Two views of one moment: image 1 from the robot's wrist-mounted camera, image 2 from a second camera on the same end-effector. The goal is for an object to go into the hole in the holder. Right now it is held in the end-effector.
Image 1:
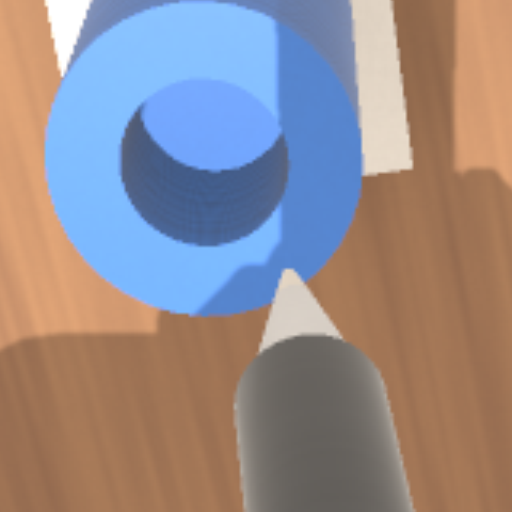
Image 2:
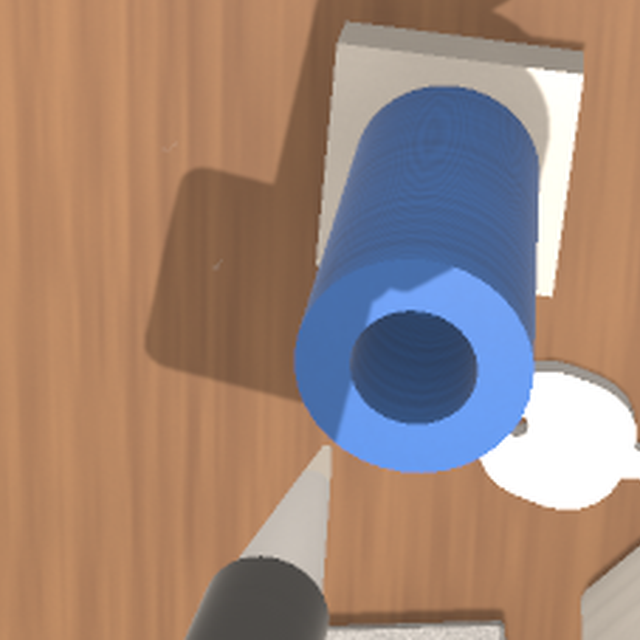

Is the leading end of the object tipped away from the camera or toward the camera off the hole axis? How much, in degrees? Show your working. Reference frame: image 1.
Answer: If it were straight, the object would be seen about 18° from end-on
It's seen about 21° from end-on
Its rear end leans 21 - 18 = 3° away from the camera, so its leading end points toward the camera
=> Toward, 3 deg

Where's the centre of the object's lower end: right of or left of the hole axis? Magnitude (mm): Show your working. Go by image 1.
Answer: Leading end at [289, 274], hole at [204, 163]
Gap along the axis ≈ 21.5 mm
Pushed straight in, it lands at [290, 193]
Its miss has a component of 88.6 px right
Scale that way ≈ 11.88 px/mm
Offset = 88.6 / 11.88 = 7.5 mm
=> Right, 7.5 mm

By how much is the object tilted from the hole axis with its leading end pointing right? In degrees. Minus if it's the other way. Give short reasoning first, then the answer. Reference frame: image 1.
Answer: Leading end at [289, 274]
30 mm back along its center line: [316, 441]
If it were straight, that would be at [285, 421]
The difference has a component of 32.8 px right
At about 15.2 px/mm, that's 32.8 / 15.2 = 2.2 mm
Its rear end leans asin(2.2 / 30) = 4° that way, so its leading end points left
=> -4

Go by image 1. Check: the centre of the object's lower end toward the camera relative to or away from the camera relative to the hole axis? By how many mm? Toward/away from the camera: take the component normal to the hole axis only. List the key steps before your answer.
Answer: Image 1: leading end at [289, 274], hole at [204, 163]
Image 2: leading end at [326, 450], hole at [413, 368]
Let g be the gap along the axis, d the offset away from image 1's camera, and s the offset to the right in image 1
s ≈ 7.5 mm
In image 1 it looks 7.2 mm out along the axis: 0.28 g + 0.96 d - 0.06 s = 7.2
In image 2 it looks 8.9 mm out along the axis: 0.54 g - 0.83 d - 0.16 s = 8.9
Solving: g = 21.4 mm, d = 1.7 mm
=> Away, 1.7 mm
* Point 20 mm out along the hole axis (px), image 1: [194, 236]
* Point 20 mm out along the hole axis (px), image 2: [394, 481]
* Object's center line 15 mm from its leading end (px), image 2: [291, 544]
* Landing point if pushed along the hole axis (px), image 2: [355, 332]
